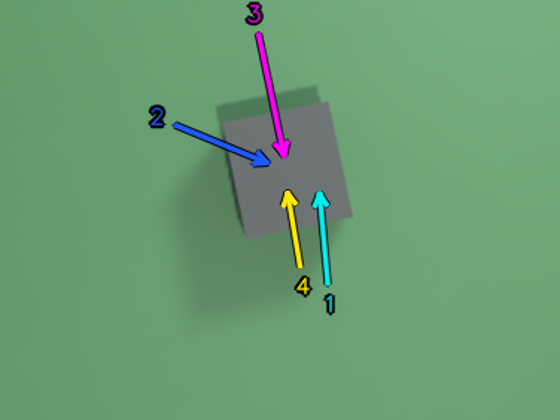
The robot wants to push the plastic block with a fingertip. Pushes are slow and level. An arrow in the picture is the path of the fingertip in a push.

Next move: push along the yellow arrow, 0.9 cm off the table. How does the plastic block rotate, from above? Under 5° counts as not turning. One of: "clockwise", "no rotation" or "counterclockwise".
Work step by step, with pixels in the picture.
The push goes from (300, 266) to (287, 192).
In the picture, it goes mostly up.
The center of mass is at (286, 171).
The push's line passes through the center of mass.
Pushing up, through the center of mass, slides it with almost no turn.
Answer: no rotation
